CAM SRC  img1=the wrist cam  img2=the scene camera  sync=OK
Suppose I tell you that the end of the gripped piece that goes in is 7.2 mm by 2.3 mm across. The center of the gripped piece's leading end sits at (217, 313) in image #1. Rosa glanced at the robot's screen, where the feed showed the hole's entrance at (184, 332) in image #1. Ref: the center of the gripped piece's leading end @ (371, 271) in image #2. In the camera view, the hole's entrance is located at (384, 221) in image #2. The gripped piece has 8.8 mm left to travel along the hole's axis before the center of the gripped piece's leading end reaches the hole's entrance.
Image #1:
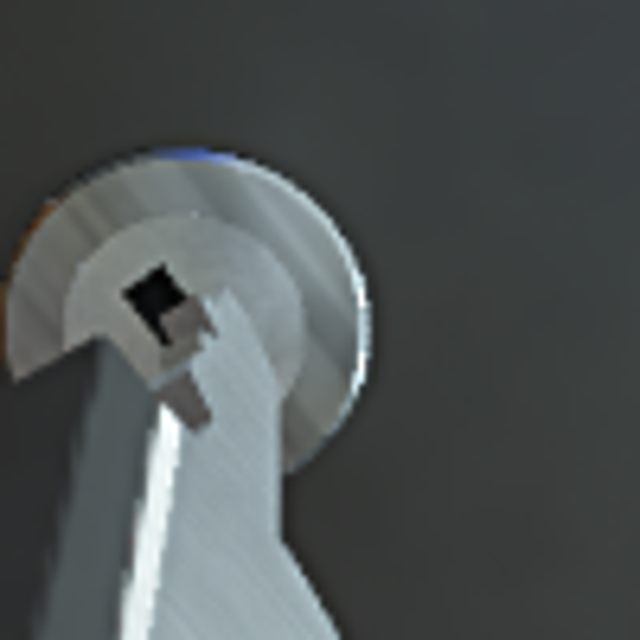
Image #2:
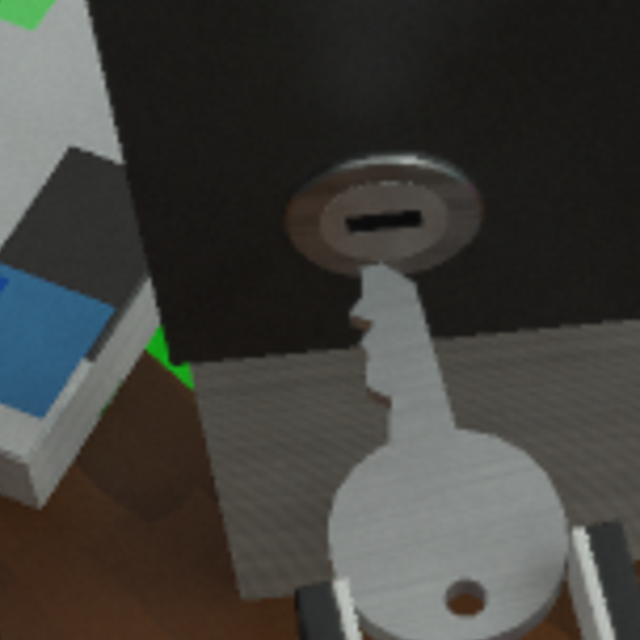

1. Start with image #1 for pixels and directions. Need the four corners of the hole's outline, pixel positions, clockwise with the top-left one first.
(120, 293), (161, 262), (248, 372), (207, 401)
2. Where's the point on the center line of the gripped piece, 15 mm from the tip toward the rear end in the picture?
(213, 458)
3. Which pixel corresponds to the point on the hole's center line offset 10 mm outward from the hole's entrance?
(175, 385)
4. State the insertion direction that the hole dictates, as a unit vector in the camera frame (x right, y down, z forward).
[-0.07, -0.30, 0.95]
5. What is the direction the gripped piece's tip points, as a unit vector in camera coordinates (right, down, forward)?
[-0.08, -0.48, 0.87]
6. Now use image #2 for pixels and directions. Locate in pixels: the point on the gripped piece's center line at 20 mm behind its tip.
(420, 445)
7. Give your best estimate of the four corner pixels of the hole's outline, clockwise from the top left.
(344, 216), (421, 209), (423, 225), (347, 233)
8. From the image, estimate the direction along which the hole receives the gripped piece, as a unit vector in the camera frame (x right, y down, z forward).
[-0.09, -0.82, 0.56]
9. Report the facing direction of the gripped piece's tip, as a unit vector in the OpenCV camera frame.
[-0.26, -0.85, 0.46]
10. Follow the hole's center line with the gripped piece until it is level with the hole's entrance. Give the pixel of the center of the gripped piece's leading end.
(366, 200)
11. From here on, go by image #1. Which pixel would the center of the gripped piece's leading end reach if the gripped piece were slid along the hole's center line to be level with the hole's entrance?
(223, 271)
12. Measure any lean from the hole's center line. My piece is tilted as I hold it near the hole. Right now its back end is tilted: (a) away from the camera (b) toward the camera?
a
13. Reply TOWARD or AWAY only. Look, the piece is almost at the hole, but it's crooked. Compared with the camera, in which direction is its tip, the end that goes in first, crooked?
TOWARD
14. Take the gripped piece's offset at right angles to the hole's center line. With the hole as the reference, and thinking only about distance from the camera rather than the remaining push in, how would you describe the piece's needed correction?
Further from the camera
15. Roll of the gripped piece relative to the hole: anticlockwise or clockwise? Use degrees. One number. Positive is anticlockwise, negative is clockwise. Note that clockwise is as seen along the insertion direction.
-3
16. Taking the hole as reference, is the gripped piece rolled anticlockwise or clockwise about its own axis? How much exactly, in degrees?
3° clockwise
